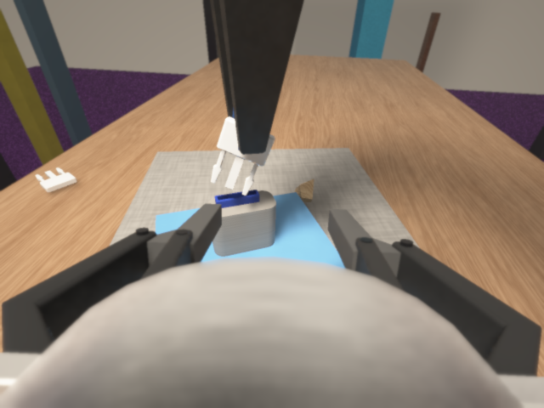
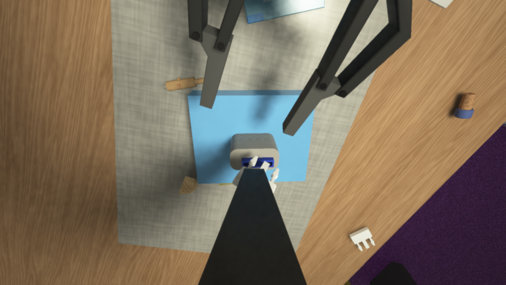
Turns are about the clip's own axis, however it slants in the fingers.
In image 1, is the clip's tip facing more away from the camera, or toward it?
away
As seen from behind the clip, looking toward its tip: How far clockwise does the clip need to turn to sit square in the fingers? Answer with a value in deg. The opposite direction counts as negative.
-24
